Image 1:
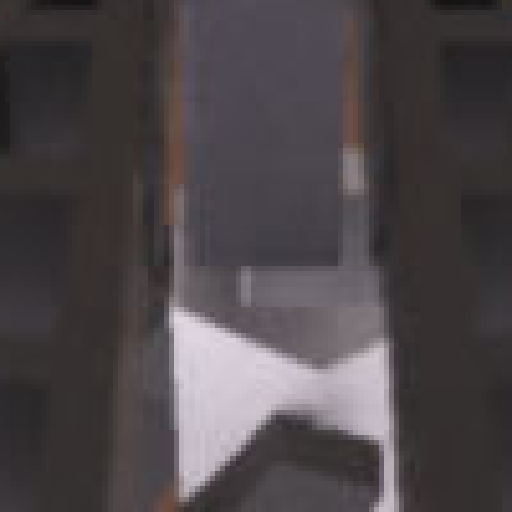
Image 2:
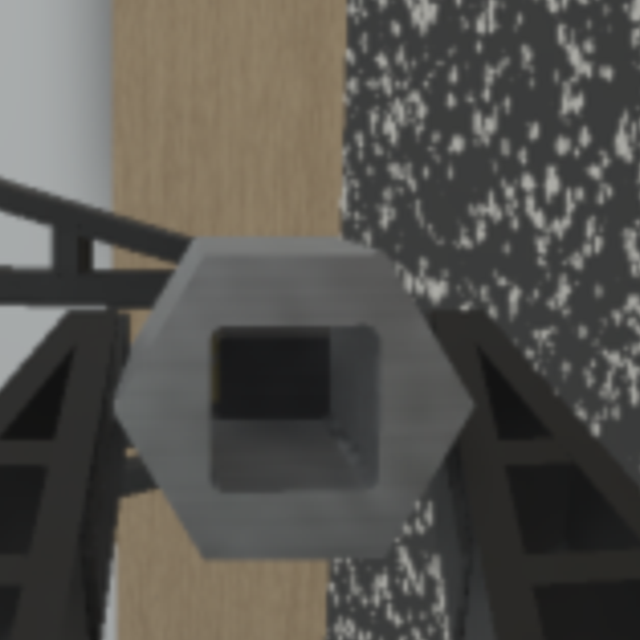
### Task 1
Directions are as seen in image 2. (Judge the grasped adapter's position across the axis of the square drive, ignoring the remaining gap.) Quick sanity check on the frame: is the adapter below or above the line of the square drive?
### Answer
Above
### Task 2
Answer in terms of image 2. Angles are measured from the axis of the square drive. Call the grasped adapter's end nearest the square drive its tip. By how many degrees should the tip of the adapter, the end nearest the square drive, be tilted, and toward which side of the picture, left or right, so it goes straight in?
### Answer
2° to the right
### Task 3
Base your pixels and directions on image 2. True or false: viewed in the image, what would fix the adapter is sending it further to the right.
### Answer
True
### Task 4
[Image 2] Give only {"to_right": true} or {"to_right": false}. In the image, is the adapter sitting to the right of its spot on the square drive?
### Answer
{"to_right": false}
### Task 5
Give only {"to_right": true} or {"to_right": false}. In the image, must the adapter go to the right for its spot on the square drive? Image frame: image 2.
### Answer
{"to_right": true}
